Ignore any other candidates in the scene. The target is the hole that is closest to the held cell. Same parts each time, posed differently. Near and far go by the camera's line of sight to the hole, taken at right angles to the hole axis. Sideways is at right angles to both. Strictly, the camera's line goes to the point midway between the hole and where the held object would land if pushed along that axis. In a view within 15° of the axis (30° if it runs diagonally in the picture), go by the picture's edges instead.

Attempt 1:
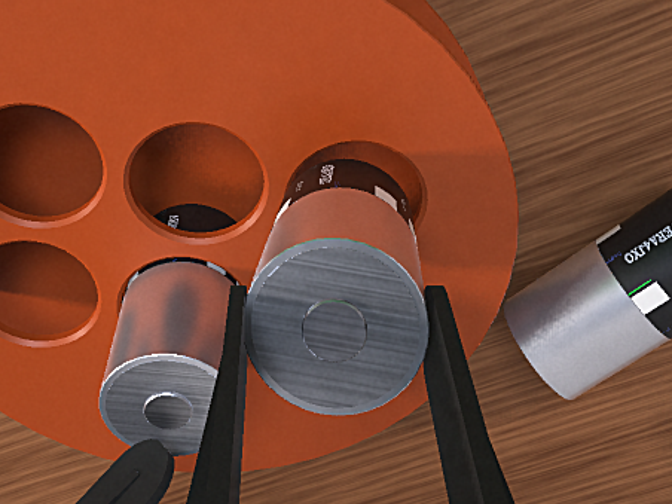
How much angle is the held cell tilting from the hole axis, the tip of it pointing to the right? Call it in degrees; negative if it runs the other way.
3.3
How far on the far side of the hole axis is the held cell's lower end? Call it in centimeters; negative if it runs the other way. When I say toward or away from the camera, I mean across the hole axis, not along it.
0.02
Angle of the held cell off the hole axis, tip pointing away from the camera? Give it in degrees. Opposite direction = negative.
18.7
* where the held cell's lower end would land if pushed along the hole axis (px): (343, 204)

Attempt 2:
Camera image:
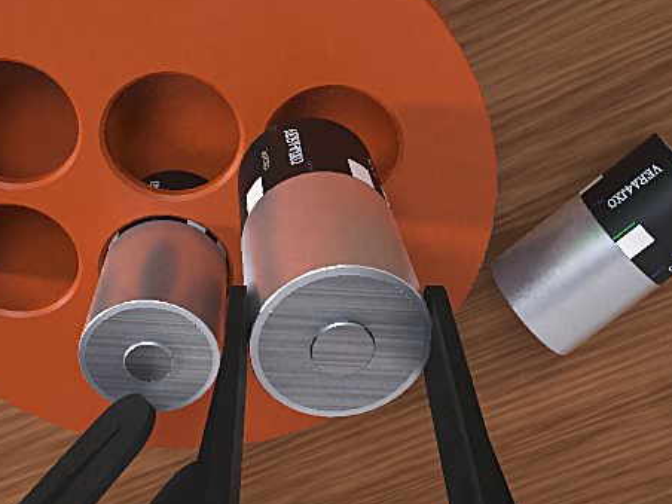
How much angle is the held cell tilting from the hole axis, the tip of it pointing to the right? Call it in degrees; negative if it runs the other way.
-4.2
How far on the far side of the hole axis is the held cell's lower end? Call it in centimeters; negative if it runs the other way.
0.07
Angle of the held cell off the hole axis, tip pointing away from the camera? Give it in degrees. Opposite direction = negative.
0.4
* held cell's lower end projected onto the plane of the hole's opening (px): (304, 155)

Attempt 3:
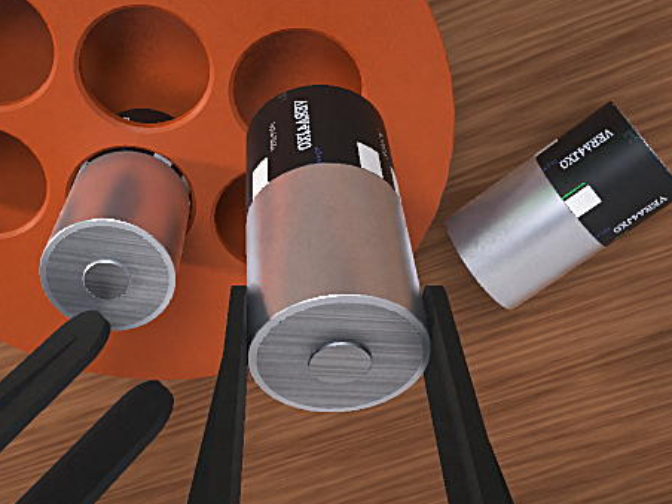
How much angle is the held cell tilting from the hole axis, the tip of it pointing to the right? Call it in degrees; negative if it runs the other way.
-1.9
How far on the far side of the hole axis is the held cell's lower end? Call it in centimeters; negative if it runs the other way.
0.04
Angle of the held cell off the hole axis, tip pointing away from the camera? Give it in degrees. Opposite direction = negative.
-11.7
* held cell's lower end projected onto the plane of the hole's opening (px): (313, 93)

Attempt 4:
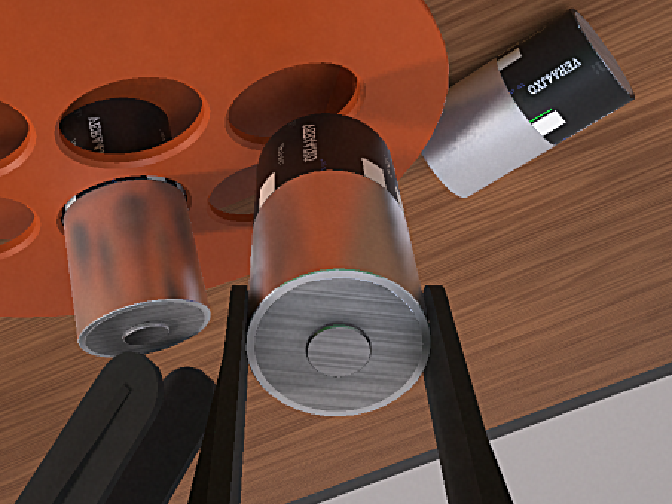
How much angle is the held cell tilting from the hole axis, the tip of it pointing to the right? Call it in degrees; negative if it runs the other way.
7.1
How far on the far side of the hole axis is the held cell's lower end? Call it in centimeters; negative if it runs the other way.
0.29
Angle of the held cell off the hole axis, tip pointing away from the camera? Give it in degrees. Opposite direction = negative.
32.4
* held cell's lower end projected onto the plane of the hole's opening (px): (304, 113)

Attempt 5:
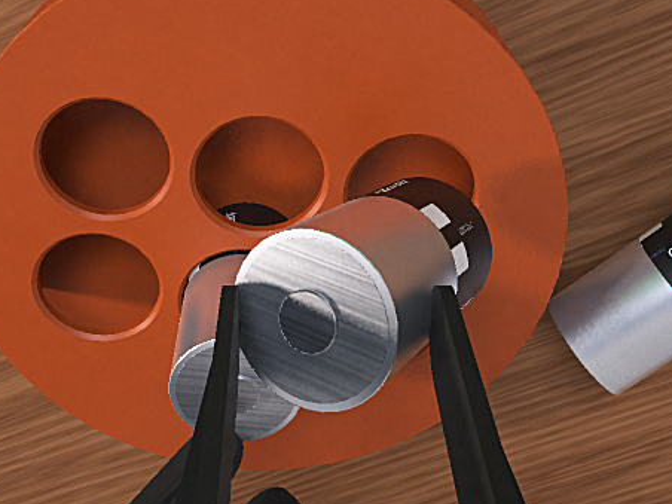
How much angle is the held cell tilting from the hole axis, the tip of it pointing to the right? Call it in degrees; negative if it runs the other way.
21.9
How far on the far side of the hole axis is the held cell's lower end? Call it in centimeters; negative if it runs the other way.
-0.02
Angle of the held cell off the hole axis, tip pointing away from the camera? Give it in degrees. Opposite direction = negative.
26.7
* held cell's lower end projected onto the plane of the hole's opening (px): (411, 195)

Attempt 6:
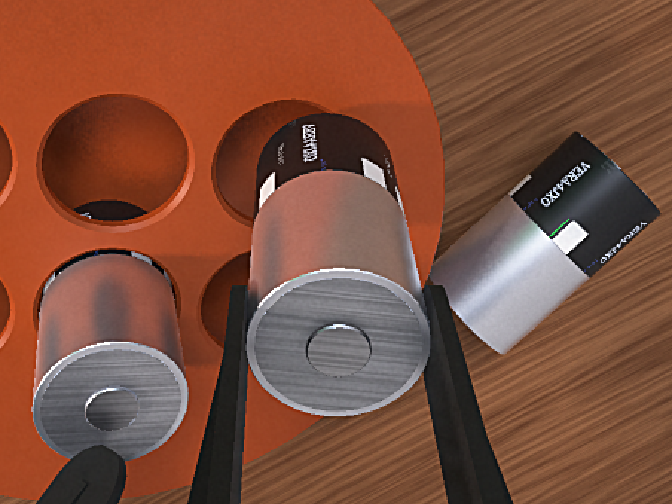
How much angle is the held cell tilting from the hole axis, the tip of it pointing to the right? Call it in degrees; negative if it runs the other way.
11.8
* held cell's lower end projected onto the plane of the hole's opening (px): (319, 163)
